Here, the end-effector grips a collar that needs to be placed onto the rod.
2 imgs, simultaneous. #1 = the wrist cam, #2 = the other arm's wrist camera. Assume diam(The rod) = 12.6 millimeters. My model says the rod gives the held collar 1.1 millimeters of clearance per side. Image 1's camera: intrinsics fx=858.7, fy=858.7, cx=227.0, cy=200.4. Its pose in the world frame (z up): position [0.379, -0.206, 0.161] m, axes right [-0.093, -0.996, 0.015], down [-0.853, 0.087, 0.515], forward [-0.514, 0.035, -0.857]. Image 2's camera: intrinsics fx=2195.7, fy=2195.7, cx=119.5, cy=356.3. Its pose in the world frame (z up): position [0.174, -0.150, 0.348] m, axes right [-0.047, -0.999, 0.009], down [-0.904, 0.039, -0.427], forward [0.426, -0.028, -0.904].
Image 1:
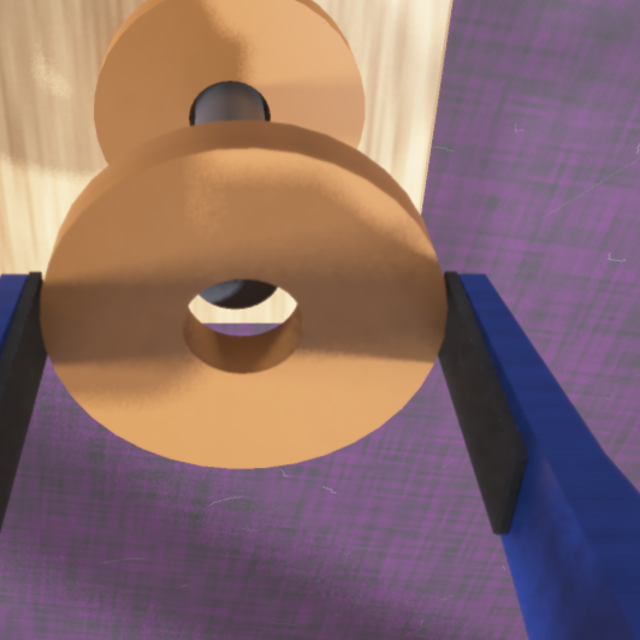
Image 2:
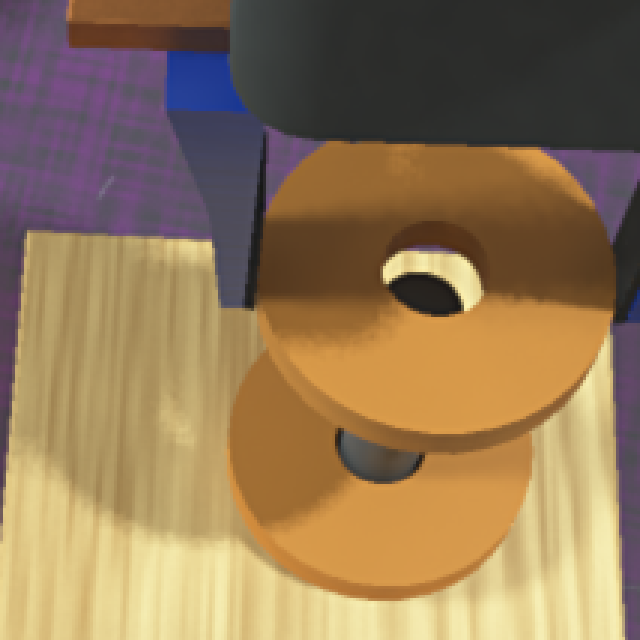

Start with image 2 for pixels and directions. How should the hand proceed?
It's lined up and straight, so push it straight on.
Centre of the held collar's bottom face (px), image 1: [242, 291]
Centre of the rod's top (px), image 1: [235, 272]
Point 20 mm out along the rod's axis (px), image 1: [240, 374]
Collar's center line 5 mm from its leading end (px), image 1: [242, 315]
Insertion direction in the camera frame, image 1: [-0.01, -0.52, 0.86]
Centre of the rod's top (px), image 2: [420, 310]
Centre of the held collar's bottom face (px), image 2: [429, 292]
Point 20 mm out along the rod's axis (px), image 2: [439, 244]
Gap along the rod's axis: 4.8 mm
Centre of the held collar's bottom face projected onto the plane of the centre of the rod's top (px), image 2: [425, 308]
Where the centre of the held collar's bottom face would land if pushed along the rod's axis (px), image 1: [241, 269]
